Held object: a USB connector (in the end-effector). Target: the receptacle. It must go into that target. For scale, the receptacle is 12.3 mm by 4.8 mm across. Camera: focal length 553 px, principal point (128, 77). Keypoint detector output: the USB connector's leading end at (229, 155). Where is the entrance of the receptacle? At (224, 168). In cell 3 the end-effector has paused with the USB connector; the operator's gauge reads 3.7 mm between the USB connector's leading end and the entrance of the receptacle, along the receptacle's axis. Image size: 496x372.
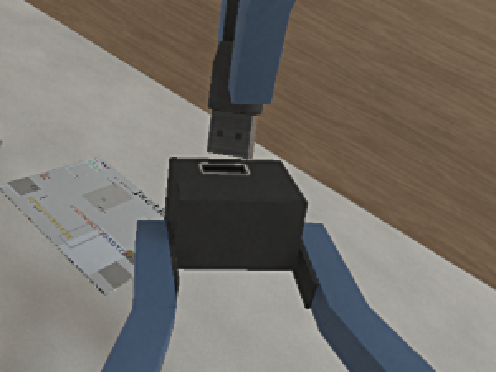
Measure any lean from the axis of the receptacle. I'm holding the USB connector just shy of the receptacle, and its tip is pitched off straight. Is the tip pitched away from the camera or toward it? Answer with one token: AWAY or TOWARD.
TOWARD
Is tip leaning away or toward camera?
toward
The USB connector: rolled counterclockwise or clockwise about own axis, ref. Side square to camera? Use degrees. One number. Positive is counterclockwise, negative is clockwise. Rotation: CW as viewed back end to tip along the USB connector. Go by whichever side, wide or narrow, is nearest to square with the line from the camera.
-18
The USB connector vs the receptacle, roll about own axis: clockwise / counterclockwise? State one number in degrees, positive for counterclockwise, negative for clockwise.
-33
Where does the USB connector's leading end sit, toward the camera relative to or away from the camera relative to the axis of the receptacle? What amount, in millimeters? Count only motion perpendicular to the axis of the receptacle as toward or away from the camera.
Away, 1.3 mm
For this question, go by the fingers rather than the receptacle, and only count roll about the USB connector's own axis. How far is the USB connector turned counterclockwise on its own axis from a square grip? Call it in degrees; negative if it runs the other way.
-32
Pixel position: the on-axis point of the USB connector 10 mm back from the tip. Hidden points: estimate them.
(233, 119)
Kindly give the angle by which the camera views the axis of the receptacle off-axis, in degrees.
62°
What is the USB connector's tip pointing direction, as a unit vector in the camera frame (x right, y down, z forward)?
[-0.12, 0.99, -0.01]
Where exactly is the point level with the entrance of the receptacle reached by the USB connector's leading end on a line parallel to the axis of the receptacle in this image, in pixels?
(227, 167)
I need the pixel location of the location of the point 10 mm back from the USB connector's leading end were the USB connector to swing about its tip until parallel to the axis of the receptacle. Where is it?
(233, 122)
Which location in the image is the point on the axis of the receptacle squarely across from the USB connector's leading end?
(225, 156)
